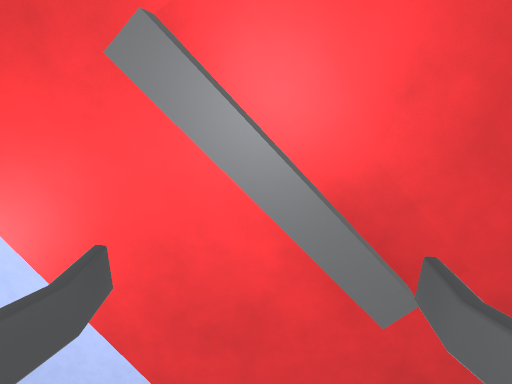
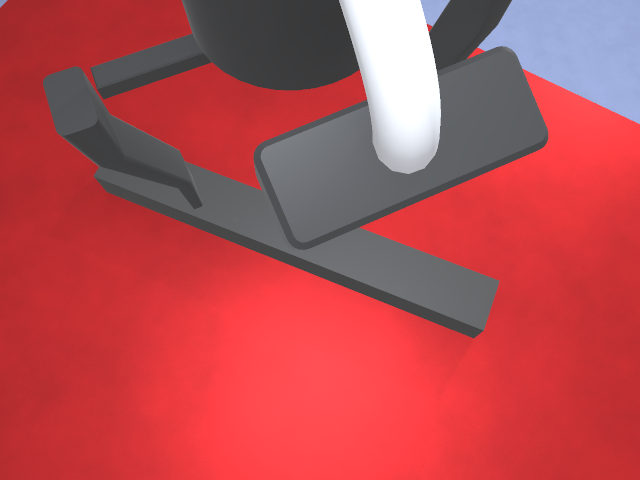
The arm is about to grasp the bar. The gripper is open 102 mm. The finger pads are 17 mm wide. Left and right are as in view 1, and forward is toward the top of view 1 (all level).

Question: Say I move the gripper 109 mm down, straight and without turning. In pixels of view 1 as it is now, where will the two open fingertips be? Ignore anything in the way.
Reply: [186, 172] and [345, 177]

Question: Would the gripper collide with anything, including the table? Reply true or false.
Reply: false

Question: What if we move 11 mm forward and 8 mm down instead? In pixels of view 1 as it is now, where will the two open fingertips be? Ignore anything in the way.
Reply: [116, 228] and [413, 238]

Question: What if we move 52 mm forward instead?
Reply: [81, 109] and [451, 118]

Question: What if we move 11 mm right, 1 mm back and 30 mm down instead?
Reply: [167, 229] and [413, 237]
